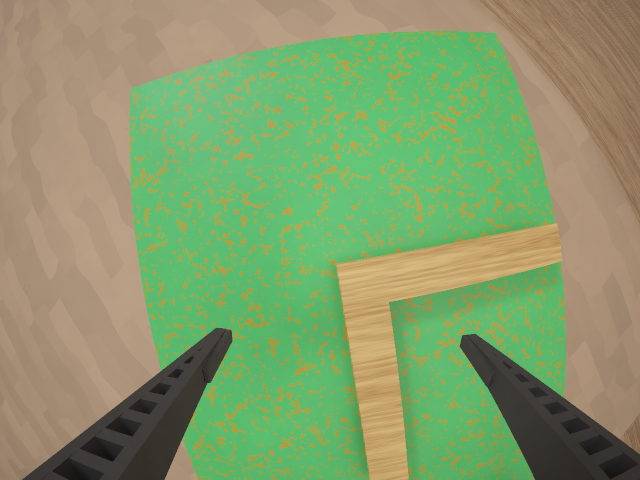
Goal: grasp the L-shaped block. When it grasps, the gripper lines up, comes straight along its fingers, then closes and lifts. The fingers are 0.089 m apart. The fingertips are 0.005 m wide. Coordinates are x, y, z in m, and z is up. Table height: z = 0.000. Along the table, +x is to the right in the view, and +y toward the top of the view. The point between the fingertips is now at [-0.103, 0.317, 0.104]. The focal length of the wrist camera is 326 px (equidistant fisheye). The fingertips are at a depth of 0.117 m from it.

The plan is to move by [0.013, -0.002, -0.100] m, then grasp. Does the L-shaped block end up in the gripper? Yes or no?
Yes

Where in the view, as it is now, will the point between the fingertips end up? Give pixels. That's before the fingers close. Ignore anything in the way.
[358, 305]
